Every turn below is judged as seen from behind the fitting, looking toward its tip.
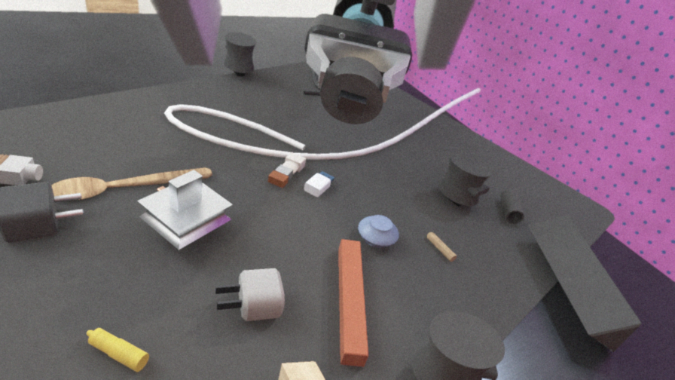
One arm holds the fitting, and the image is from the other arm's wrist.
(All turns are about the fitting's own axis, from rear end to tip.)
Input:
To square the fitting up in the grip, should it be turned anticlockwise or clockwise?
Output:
clockwise
